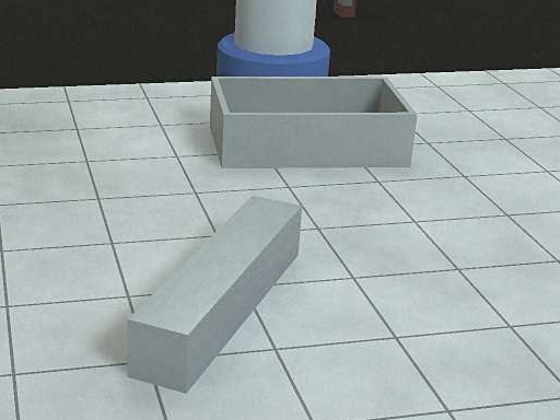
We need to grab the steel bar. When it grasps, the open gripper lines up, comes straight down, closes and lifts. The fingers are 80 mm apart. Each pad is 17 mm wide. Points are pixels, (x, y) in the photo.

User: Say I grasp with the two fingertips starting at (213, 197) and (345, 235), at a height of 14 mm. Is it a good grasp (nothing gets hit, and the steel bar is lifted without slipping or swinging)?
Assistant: No
